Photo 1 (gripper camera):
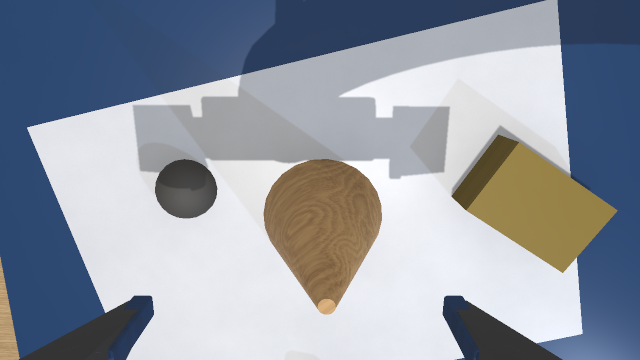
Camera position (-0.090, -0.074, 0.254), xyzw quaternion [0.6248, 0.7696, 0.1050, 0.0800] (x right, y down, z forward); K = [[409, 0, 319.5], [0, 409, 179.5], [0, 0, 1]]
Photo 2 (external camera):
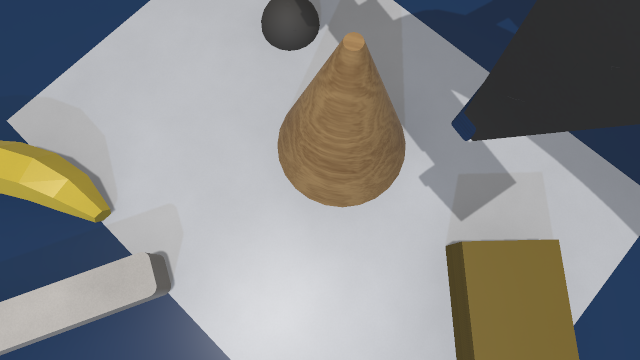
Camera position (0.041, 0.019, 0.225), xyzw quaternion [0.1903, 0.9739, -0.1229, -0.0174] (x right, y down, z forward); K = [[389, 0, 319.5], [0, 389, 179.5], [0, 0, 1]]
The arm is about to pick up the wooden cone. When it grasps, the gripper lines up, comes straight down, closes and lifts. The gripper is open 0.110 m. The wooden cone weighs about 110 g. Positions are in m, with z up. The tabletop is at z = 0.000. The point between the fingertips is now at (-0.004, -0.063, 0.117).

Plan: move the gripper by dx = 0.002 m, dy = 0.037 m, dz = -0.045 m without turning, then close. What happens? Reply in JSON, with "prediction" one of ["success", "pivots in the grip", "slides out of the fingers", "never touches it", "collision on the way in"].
{"prediction": "success"}

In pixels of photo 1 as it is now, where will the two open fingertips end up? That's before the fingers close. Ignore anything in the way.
(263, 270) and (485, 270)

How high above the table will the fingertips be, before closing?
0.071 m

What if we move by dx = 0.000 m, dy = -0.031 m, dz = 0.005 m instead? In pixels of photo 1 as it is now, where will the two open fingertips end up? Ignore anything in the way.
(64, 297) and (366, 297)

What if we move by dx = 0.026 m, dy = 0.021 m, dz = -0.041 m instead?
(222, 312) and (443, 312)

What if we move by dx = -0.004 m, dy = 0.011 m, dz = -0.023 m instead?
(200, 271) and (453, 271)
